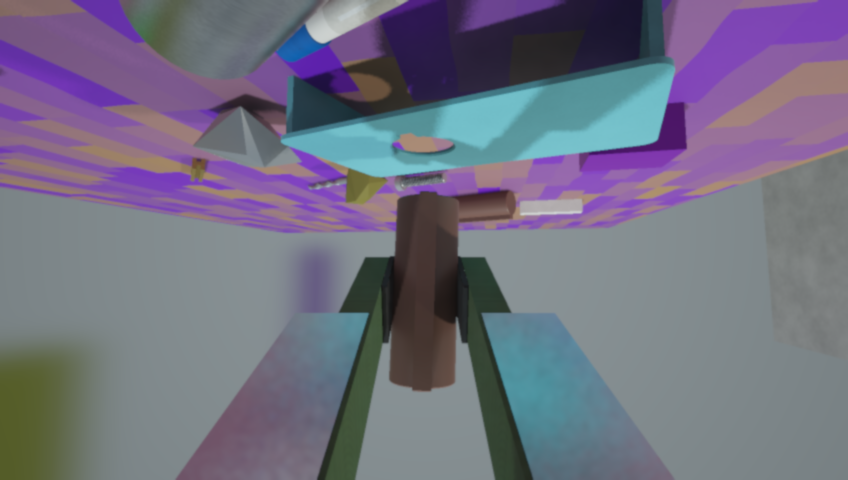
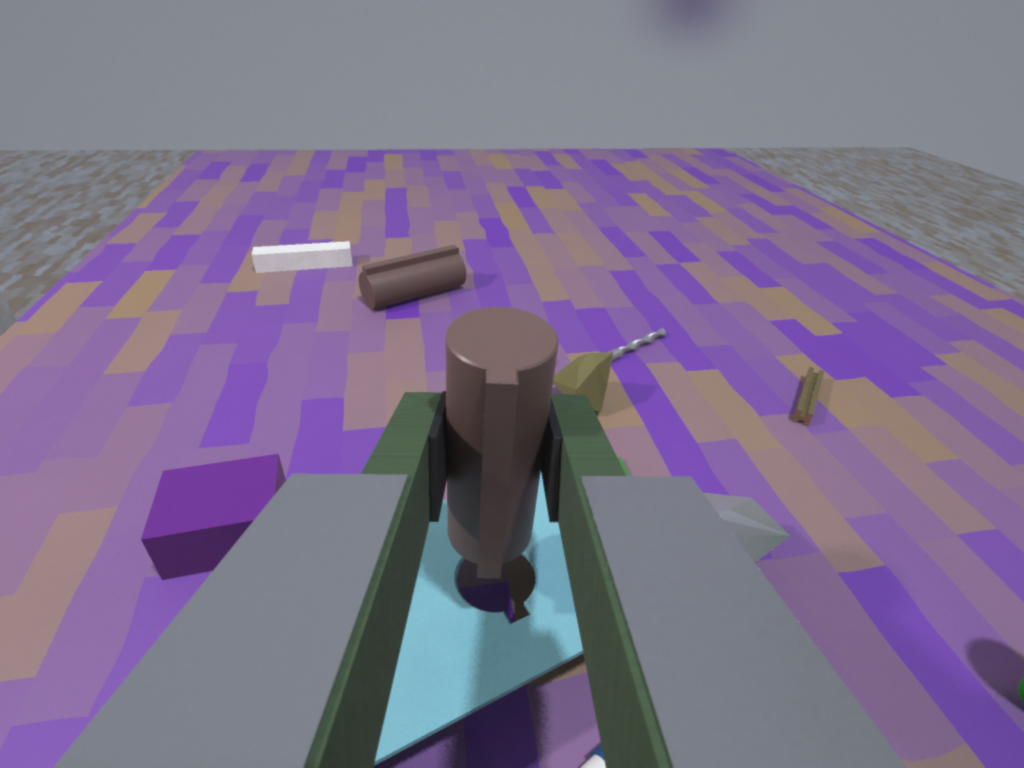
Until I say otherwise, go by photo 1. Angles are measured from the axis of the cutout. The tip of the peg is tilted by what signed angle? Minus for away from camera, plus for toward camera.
-3°
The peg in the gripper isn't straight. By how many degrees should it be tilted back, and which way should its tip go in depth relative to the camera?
3°, tip toward the camera
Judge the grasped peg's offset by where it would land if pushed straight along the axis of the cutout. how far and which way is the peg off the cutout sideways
2.0 mm right
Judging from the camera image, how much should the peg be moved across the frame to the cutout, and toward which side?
2.0 mm toward the left
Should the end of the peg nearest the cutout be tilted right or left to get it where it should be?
left
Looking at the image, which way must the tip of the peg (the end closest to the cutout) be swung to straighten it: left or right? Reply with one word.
left
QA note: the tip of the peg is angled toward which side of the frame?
Right
